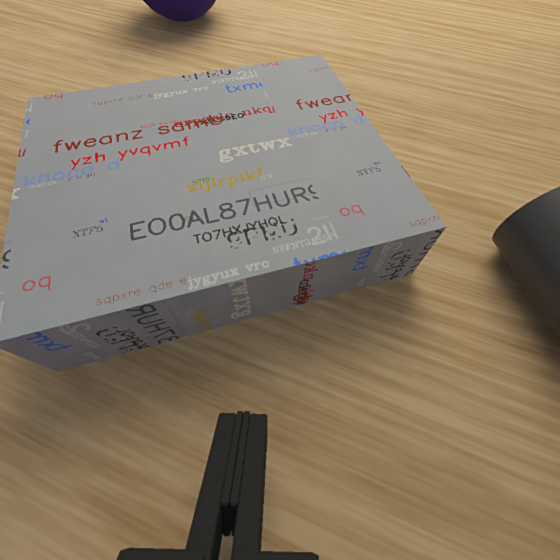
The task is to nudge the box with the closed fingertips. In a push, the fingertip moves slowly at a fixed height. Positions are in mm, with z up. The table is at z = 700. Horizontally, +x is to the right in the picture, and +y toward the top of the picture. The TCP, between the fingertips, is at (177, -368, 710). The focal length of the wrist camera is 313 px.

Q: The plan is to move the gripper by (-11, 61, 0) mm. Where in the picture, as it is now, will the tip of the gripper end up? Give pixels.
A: (224, 256)

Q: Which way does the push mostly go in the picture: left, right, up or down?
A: up

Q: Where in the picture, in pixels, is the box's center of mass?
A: (214, 183)

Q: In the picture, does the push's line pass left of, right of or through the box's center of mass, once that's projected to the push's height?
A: Through it

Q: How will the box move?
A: It slides along with almost no turn.
